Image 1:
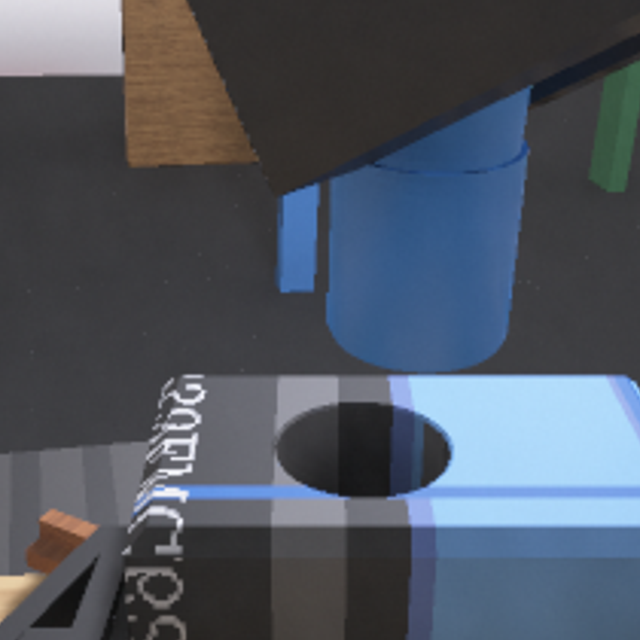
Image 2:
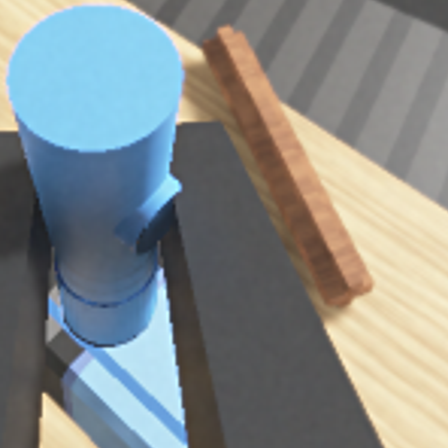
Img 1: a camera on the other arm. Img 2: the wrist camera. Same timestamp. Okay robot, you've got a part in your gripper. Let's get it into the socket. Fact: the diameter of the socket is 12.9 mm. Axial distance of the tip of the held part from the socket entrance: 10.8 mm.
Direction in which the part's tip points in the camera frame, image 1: [-0.01, 0.88, 0.48]
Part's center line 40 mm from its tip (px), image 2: (98, 130)
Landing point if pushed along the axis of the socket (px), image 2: (109, 330)
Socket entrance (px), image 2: (106, 299)
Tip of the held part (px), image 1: (416, 329)
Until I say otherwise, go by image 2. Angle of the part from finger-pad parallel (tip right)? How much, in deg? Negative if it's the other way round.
1
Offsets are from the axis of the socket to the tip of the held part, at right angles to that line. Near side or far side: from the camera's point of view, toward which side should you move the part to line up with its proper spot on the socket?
Far side
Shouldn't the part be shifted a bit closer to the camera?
No
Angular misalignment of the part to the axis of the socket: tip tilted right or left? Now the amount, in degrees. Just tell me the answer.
Right, 1 deg
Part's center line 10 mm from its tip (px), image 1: (426, 188)
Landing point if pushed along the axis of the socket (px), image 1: (409, 467)
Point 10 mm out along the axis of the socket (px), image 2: (106, 267)
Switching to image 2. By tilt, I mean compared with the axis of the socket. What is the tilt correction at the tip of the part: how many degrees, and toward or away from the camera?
2° toward the camera
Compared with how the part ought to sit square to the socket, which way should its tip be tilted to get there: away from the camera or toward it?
Toward it
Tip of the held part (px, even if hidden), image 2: (109, 297)
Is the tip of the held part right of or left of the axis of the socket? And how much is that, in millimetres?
Right, 0.3 mm
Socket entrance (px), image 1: (363, 446)
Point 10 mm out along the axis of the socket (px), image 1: (366, 323)
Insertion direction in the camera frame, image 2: [-0.05, 0.65, 0.76]
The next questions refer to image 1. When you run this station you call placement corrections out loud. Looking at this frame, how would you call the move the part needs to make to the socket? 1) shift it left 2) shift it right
1
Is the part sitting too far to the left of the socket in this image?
No
